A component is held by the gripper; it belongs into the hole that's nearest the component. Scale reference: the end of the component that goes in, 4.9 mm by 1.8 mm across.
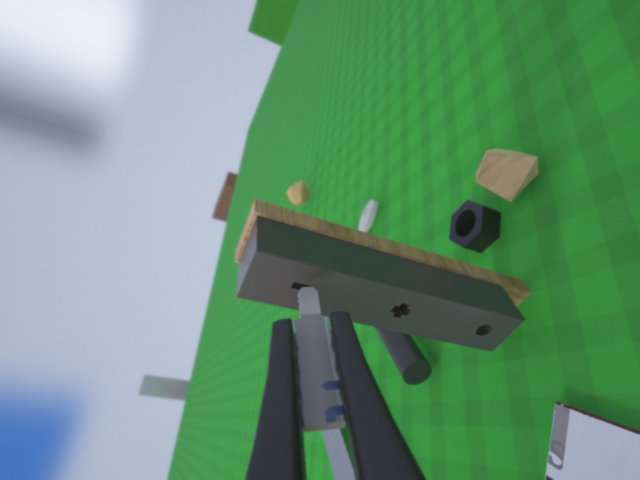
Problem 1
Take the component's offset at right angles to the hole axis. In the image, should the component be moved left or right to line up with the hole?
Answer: Left
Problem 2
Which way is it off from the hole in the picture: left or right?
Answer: Right
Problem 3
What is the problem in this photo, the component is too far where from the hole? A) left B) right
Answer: B
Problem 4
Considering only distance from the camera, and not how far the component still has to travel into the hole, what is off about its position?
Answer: It is too close to the camera
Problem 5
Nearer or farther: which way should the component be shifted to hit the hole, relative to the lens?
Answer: Farther
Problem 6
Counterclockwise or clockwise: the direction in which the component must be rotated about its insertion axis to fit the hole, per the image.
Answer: clockwise
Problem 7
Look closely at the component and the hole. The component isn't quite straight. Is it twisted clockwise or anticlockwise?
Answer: anticlockwise
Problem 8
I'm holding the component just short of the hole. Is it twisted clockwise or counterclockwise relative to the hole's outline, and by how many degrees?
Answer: Counterclockwise, 24 degrees.
